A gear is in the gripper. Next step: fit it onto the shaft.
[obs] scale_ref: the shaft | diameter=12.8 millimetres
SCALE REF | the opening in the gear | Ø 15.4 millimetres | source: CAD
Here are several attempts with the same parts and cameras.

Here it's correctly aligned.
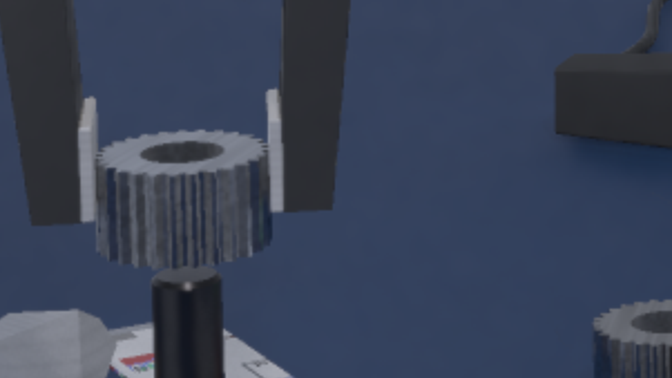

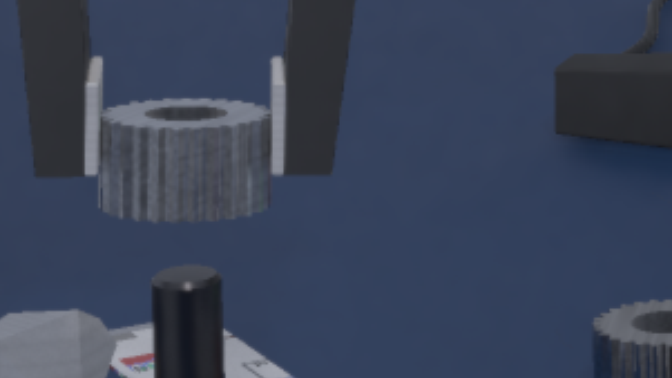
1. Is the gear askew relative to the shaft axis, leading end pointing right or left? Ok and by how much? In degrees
2° left

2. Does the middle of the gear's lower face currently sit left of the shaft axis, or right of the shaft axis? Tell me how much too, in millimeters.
0.2 mm right

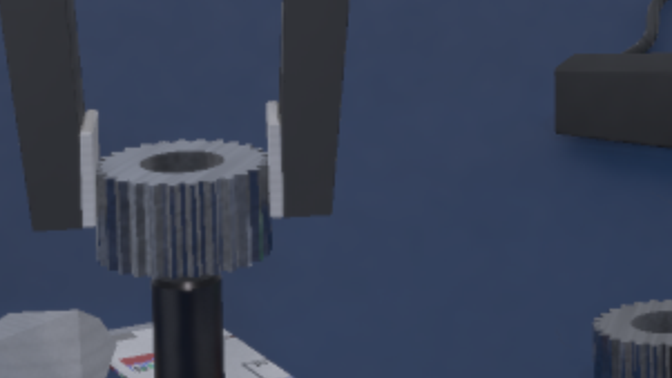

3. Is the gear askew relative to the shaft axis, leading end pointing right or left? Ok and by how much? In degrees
0°

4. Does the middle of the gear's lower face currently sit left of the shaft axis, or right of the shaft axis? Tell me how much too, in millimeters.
0.1 mm left

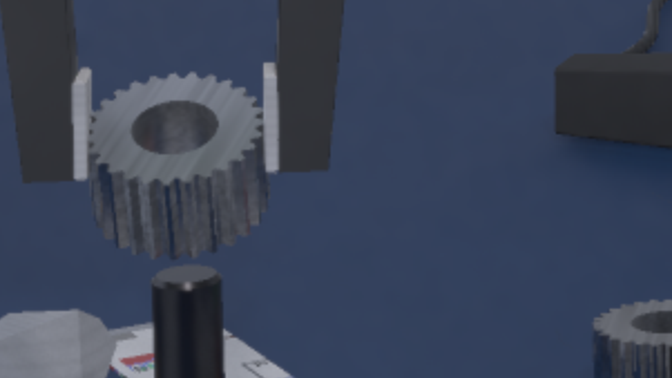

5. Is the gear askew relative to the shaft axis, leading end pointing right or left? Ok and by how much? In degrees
3° right

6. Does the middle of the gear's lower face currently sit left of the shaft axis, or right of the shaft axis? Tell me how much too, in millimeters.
0.3 mm left

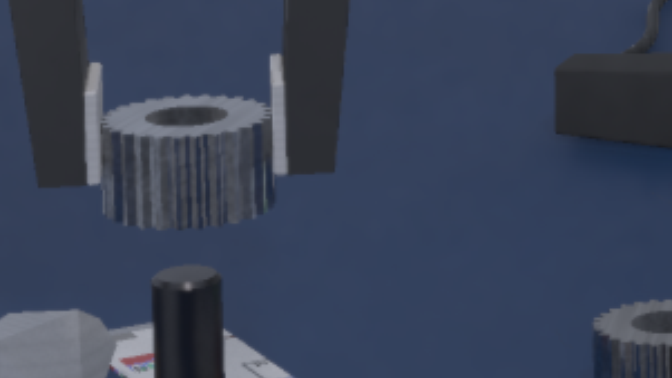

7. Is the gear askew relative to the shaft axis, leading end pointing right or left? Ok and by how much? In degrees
0°

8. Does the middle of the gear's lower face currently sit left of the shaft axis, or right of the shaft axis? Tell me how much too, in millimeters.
1.0 mm right

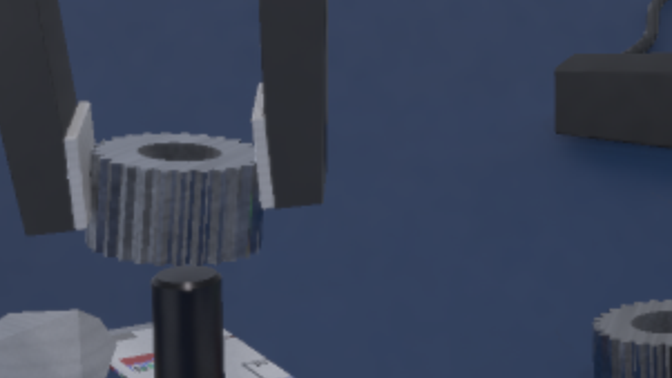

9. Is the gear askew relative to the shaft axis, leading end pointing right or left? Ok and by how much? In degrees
5° left

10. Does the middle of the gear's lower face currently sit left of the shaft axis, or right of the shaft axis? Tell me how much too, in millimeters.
2.0 mm left

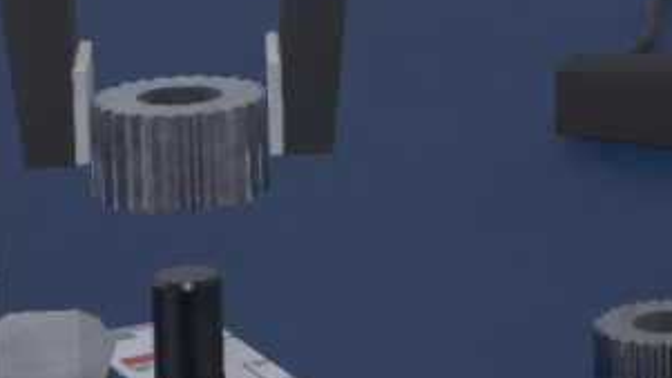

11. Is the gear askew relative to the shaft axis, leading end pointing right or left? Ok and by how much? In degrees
0°

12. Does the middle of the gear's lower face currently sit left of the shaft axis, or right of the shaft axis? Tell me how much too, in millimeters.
0.1 mm left
